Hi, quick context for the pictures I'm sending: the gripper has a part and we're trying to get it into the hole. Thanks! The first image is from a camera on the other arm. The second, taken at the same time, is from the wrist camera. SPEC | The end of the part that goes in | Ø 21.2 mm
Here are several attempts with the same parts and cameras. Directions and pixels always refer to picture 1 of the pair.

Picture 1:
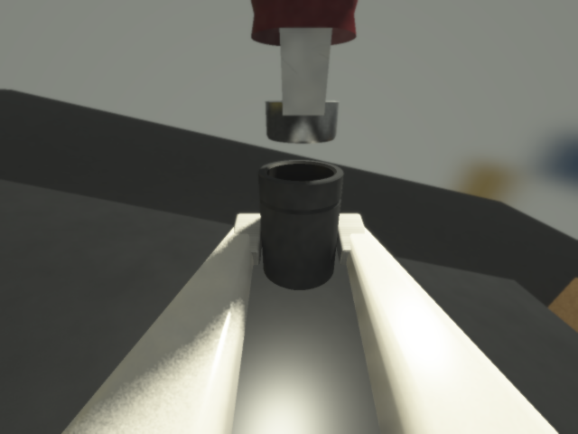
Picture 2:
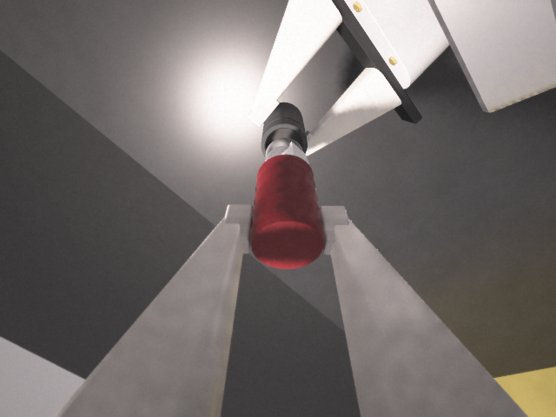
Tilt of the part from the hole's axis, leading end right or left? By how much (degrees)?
0.0°

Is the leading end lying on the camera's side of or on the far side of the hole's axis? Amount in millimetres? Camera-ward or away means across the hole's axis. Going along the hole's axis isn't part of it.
0.0 mm

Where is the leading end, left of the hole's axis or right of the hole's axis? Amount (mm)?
0.0 mm

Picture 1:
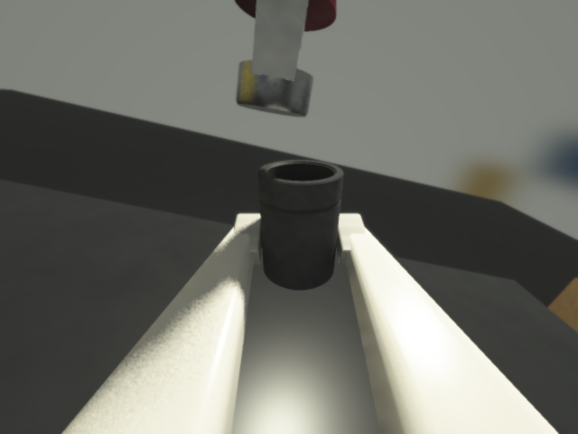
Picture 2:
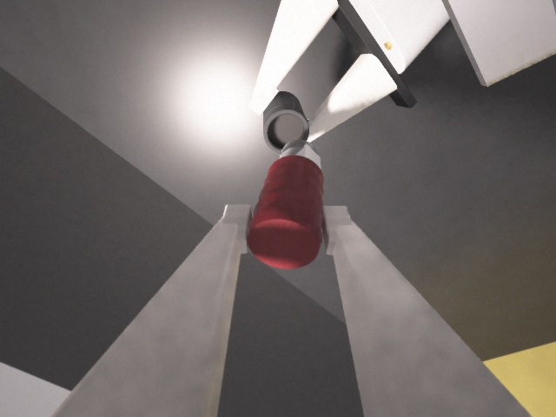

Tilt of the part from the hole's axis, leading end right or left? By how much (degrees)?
left, 9.4°

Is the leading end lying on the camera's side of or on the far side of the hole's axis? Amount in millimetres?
far side, 0.6 mm

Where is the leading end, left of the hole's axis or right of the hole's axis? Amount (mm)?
left, 8.8 mm

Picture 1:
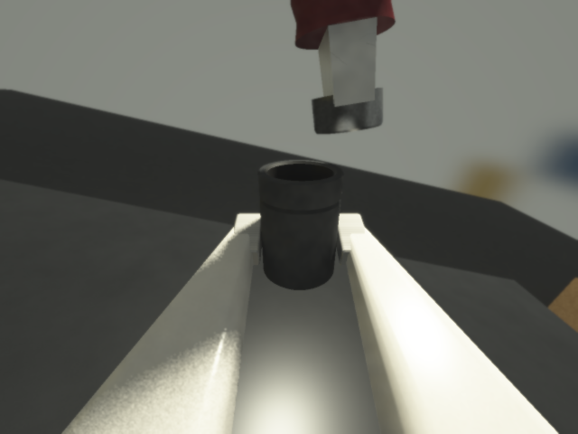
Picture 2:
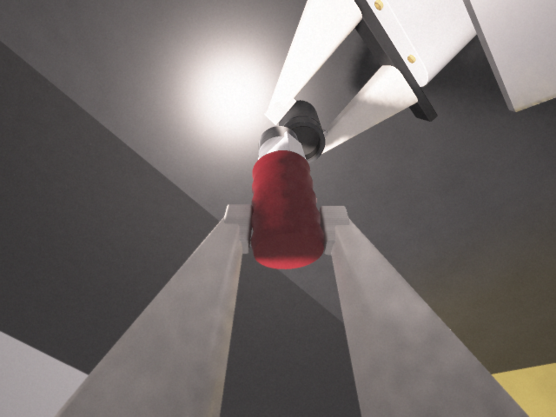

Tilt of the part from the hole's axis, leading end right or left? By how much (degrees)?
right, 8.8°

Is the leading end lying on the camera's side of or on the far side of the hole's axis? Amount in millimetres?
far side, 6.4 mm

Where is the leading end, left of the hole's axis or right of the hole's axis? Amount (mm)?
right, 14.3 mm
